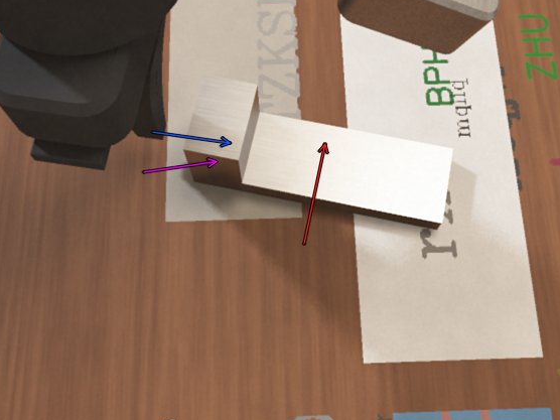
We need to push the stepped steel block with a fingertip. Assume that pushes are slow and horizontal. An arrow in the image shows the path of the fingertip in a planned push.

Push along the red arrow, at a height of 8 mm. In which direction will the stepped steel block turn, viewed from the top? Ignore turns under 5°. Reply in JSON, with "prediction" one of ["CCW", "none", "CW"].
{"prediction": "CCW"}
